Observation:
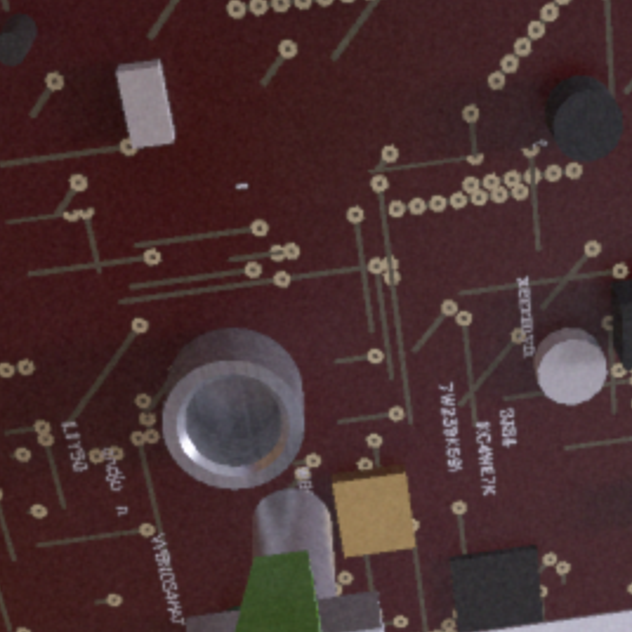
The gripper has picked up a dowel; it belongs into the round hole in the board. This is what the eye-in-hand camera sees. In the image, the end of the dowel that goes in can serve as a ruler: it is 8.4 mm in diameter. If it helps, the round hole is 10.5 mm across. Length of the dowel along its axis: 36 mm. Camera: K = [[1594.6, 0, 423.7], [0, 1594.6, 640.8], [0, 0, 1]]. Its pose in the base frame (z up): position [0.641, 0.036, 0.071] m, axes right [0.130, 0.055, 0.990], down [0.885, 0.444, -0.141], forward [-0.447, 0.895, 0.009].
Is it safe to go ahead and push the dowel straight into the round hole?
No. Move the dowel 6 mm left and 8 mm to the near side. Then slide it straight in.

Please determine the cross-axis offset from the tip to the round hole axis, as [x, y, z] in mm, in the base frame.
[-4.4, -7.5, -4.8]

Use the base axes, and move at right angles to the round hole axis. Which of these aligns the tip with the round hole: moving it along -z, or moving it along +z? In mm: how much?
-z, 5 mm

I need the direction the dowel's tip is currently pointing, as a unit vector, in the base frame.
[-0.88, 0.48, 0.00]

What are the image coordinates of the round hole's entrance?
(233, 426)

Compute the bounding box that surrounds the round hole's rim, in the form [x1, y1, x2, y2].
[184, 380, 282, 469]

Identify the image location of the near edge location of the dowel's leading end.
(291, 491)

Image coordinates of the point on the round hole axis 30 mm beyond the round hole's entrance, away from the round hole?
(228, 566)

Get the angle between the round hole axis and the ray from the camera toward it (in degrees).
25°

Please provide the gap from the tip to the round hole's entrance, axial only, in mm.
7 mm

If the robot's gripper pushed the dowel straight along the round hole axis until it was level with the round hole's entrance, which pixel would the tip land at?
(290, 491)

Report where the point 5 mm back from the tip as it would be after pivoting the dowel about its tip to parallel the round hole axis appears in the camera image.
(292, 543)
